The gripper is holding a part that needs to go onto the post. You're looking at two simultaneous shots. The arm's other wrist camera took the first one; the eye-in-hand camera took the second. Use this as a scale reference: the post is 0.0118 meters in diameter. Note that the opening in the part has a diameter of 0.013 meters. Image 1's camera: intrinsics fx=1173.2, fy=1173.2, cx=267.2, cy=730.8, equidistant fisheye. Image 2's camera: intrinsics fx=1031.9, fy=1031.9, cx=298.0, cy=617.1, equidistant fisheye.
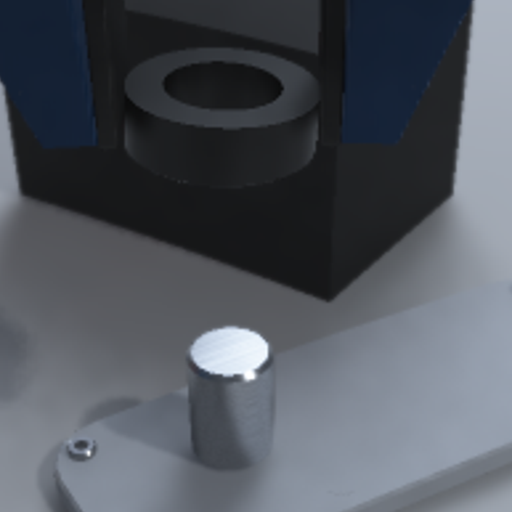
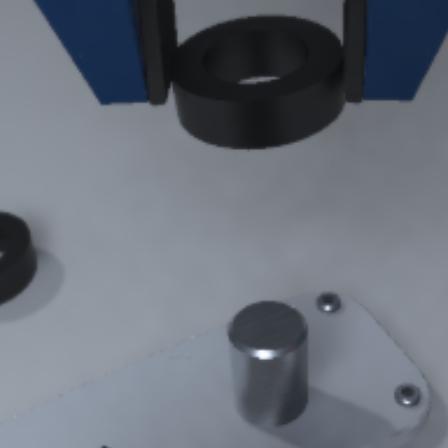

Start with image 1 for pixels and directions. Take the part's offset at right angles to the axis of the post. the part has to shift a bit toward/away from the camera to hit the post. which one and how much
away, 6 mm

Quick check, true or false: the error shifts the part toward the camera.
True

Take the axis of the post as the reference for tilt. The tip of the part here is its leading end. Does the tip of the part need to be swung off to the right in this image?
Yes.
